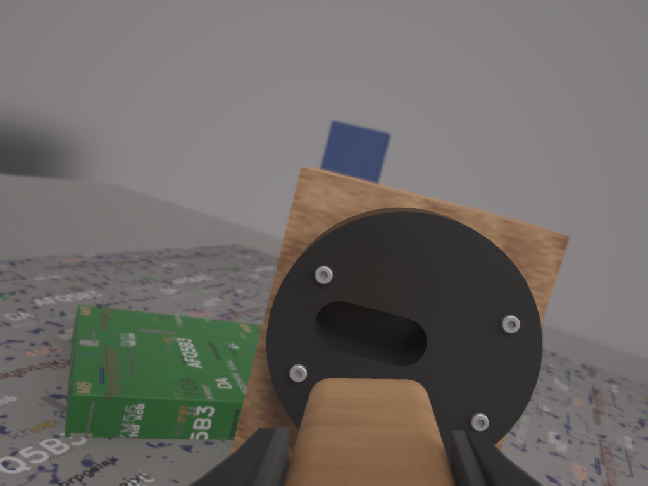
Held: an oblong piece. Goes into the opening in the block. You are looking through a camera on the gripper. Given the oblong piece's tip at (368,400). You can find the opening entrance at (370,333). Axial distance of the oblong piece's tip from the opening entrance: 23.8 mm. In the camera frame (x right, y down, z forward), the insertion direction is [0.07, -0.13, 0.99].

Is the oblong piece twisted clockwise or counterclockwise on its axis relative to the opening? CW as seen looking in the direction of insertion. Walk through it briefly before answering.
Across its tip, its midline runs from (310,399) to (427,401)
Matched to the opening, that would run from (311,384) to (425,416)
So it's rolled about 15° counterclockwise
So: Counterclockwise
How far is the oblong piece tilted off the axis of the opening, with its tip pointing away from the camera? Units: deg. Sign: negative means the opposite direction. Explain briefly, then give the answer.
Tip at (368,400)
30 mm back along its center line: (368,467)
If it were straight, that would be at (371,476)
The difference has a component of 9.1 px closer to the camera
At about 5.78 px/mm, that's 9.1 / 5.78 = 1.6 mm
Its back end leans asin(1.6 / 30) = 3° that way, so its tip points farther from the camera
So: 3
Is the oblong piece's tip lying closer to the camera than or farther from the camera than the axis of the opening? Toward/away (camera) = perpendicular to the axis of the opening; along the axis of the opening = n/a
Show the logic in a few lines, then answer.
Tip at (368,400), opening at (370,333)
Gap along the axis ≈ 23.8 mm
Pushed straight in, it lands at (367,362)
Its miss has a component of 28.2 px farther from the camera
Scale that way ≈ 3.75 px/mm
Offset = 28.2 / 3.75 = 7.5 mm
So: Farther
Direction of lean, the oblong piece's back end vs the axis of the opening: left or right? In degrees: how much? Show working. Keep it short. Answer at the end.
Tip at (368,400)
30 mm back along its center line: (368,467)
If it were straight, that would be at (371,476)
The difference has a component of 1.8 px left
At about 6.17 px/mm, that's 1.8 / 6.17 = 0.3 mm
Its back end leans asin(0.3 / 30) = 1° that way, so its tip points right
So: Left, 1°
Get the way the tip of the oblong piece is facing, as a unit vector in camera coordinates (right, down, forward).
[0.08, -0.08, 0.99]
